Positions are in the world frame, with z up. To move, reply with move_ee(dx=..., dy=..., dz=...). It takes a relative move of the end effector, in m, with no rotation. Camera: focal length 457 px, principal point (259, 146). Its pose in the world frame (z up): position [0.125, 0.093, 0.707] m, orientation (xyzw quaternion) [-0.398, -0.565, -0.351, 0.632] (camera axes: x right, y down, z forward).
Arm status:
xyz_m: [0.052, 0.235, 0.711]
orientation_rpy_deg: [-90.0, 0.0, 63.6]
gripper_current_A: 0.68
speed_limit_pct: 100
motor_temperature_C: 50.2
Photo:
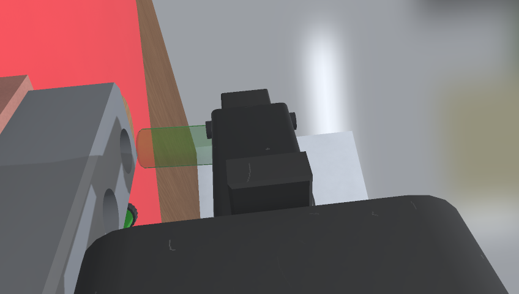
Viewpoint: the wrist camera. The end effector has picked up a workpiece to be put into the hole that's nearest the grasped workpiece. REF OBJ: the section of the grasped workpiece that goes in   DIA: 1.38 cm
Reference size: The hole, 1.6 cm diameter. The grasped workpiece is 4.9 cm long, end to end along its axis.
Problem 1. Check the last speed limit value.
100%
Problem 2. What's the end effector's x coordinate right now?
0.052 m
